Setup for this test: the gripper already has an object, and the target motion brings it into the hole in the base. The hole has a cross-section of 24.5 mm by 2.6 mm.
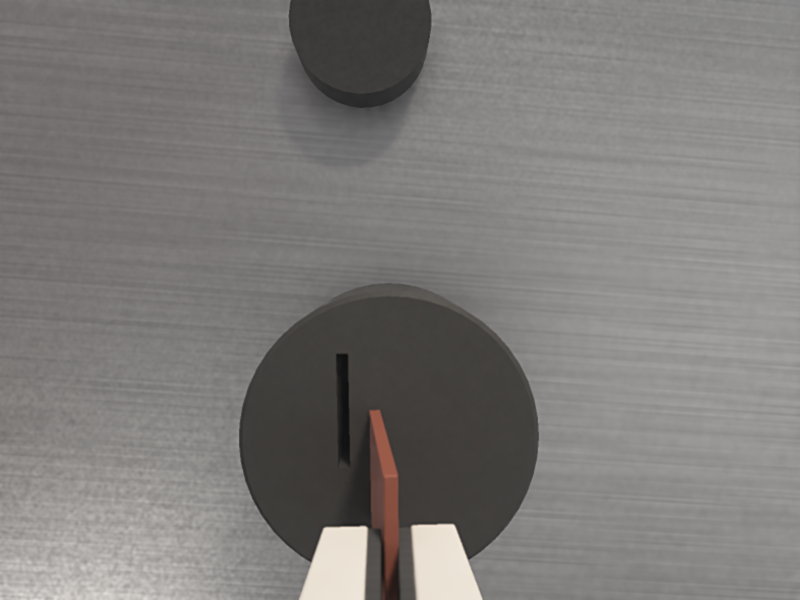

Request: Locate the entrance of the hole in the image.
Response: (343, 411)
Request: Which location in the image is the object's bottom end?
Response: (375, 465)
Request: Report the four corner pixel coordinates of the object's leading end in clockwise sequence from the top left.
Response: (369, 410), (379, 409), (381, 519), (371, 520)
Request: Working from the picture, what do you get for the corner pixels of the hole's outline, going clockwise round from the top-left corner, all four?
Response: (335, 353), (348, 353), (350, 467), (338, 467)
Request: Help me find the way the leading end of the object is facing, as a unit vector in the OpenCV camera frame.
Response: [-0.12, -0.07, 0.99]
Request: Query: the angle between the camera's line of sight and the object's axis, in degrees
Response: 23
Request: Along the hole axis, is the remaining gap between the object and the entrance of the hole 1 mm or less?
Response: Yes
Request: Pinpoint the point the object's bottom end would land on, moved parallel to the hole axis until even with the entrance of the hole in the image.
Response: (375, 465)
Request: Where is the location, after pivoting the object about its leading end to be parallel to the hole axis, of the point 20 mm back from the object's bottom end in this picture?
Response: (372, 514)
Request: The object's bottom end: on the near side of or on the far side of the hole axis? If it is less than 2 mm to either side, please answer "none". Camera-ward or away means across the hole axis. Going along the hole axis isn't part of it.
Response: Far side
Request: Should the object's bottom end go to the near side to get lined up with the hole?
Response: Yes
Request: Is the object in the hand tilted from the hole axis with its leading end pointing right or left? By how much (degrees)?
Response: 5° left
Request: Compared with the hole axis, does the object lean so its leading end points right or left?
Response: Left
